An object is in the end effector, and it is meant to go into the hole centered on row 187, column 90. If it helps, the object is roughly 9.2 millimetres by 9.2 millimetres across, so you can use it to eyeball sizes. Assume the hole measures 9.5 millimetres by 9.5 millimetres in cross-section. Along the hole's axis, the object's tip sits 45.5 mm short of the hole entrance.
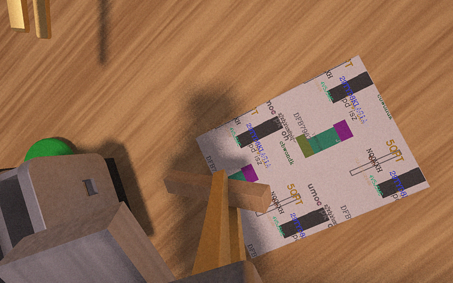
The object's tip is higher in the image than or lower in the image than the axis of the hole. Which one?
Lower

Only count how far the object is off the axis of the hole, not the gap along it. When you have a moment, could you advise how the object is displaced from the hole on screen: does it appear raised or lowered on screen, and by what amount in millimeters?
Lowered, 12.7 mm

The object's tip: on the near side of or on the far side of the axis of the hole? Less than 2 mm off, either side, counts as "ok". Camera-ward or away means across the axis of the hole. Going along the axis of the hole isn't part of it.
Far side

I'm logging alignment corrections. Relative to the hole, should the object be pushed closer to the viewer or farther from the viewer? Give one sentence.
It should be pushed closer to the viewer.

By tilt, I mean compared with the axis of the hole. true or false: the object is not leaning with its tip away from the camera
false

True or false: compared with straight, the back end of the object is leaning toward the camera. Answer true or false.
true

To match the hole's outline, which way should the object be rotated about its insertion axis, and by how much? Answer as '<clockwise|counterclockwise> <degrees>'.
clockwise 25

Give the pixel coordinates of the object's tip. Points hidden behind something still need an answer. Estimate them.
(170, 181)

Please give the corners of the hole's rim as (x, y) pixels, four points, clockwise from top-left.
(81, 180), (93, 178), (98, 193), (87, 196)

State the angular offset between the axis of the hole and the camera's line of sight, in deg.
51

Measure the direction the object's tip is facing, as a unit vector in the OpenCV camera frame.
[-0.85, -0.06, 0.52]

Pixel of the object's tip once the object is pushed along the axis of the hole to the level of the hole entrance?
(101, 206)

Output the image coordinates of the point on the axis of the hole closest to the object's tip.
(160, 160)
